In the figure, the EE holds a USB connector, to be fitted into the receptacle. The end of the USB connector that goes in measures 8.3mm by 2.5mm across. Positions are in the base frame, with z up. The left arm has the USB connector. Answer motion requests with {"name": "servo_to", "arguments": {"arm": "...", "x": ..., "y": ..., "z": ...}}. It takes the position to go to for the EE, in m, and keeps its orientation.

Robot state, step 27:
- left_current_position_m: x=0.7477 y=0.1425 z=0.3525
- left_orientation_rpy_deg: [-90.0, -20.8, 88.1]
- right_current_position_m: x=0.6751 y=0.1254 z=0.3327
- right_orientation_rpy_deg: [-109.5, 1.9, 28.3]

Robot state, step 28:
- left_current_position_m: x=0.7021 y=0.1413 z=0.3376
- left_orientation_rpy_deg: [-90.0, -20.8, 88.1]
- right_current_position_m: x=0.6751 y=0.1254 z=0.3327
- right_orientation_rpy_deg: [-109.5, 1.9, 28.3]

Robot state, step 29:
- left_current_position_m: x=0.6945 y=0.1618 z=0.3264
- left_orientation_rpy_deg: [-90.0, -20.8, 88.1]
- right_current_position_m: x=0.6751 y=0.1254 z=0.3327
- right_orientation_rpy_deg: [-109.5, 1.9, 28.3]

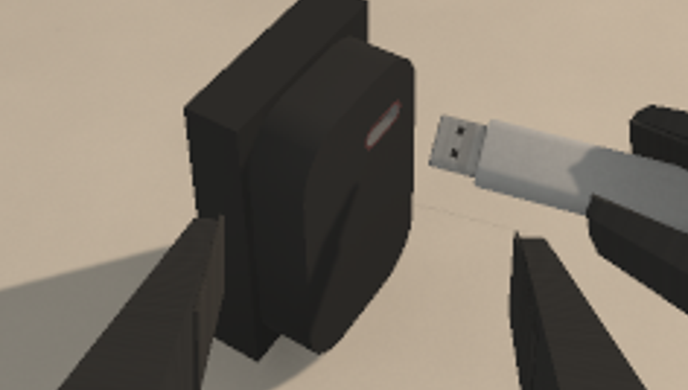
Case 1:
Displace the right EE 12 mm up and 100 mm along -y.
{"name": "servo_to", "arguments": {"arm": "right", "x": 0.6751, "y": 0.0254, "z": 0.3447}}
